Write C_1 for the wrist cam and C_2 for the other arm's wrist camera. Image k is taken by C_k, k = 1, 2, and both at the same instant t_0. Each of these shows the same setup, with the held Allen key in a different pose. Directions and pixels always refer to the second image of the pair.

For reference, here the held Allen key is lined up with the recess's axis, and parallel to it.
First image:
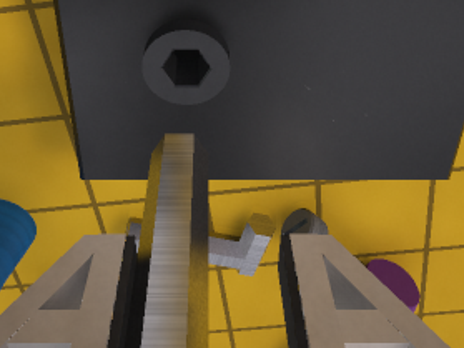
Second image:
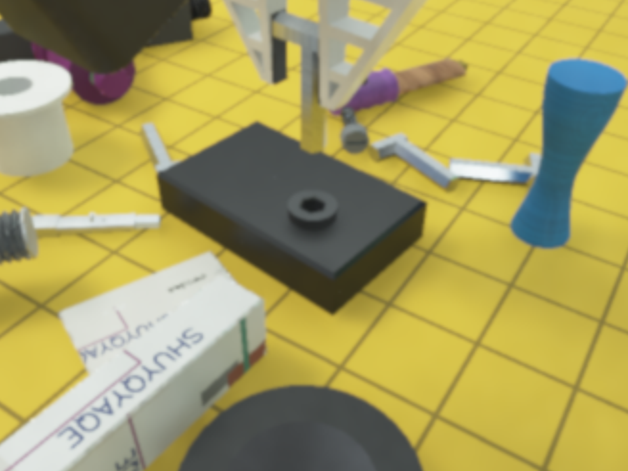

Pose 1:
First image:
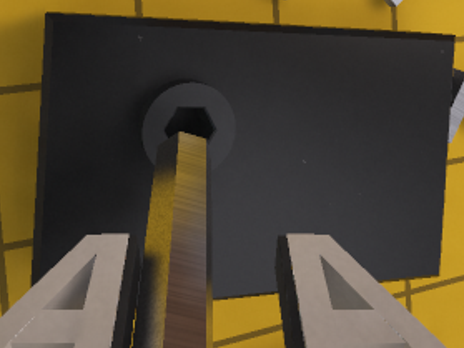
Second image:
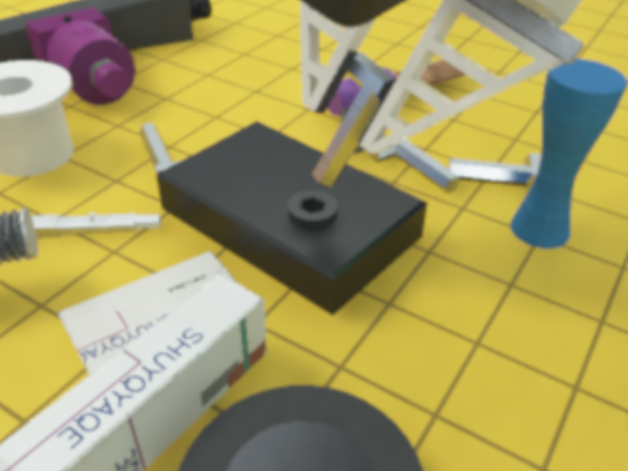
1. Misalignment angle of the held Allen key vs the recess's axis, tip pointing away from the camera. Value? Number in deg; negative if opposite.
-13
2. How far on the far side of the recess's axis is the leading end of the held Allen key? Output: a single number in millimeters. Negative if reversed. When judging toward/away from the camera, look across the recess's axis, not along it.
-2
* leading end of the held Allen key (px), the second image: [322, 180]
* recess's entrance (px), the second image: [312, 204]

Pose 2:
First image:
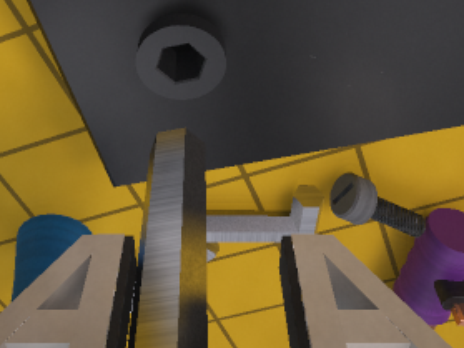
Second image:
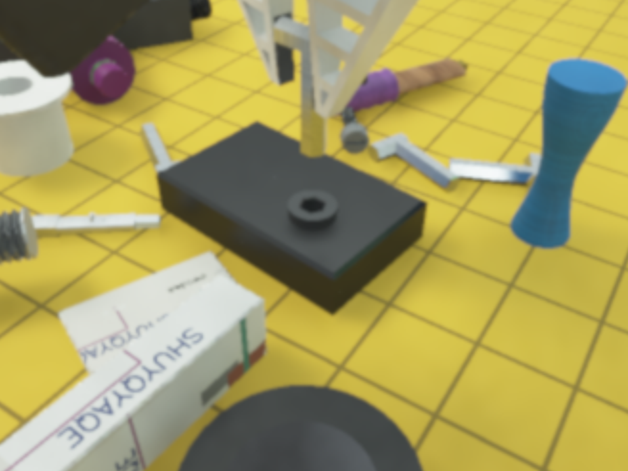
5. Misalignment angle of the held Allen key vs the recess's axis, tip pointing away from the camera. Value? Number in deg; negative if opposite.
0
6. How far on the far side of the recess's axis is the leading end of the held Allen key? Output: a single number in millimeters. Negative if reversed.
0
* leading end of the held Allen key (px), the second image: [313, 151]
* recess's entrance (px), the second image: [312, 204]

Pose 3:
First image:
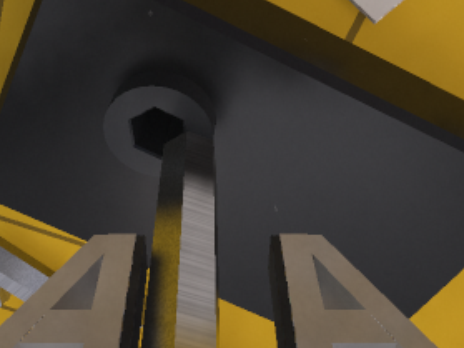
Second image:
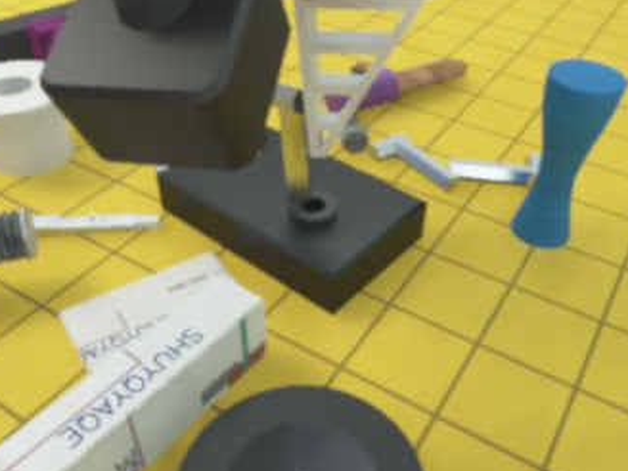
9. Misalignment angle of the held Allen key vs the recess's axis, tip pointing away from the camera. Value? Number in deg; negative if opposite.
-4
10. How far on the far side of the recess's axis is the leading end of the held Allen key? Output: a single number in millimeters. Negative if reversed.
3
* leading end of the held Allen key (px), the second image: [300, 196]
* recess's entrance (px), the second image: [312, 204]
